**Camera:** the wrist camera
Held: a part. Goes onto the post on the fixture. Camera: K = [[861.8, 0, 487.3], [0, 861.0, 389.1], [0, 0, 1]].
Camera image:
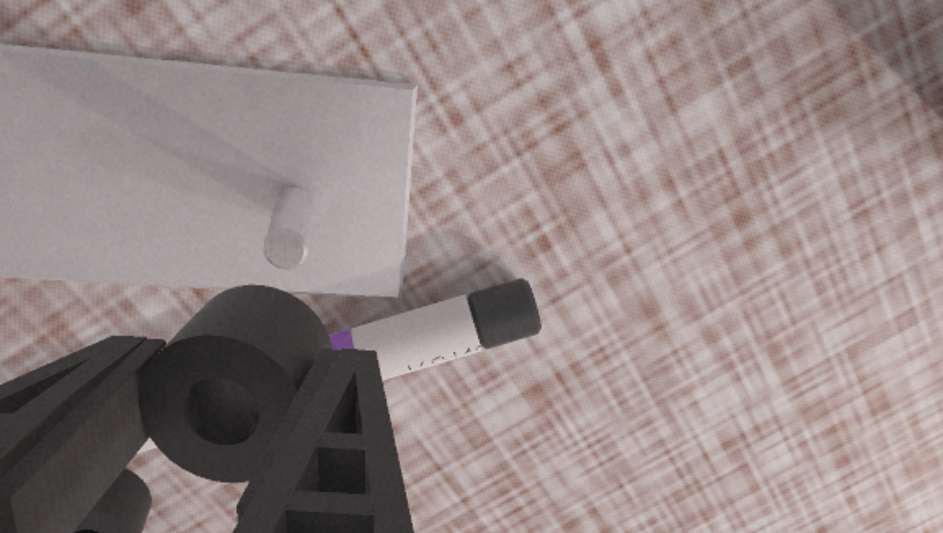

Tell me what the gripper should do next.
Tilt the part's back end 10.0° right, pivoting on its leading end. Then guide it straight on.

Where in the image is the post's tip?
(285, 250)

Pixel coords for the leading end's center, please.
(262, 351)

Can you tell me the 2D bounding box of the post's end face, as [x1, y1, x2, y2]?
[266, 233, 303, 267]

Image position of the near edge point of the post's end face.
(288, 233)

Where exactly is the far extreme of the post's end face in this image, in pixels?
(281, 266)

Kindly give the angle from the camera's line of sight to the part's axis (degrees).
27.9°

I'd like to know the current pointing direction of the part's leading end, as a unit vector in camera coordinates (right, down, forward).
[0.03, -0.43, 0.90]

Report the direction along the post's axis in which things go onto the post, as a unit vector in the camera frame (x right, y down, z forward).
[-0.13, -0.48, 0.87]

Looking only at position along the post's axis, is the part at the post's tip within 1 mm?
No

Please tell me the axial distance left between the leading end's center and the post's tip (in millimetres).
37 mm

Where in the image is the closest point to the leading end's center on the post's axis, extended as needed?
(262, 352)

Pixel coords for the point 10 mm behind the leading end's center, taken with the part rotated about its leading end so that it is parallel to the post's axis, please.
(254, 390)

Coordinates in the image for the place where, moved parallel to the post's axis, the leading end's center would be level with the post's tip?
(285, 250)
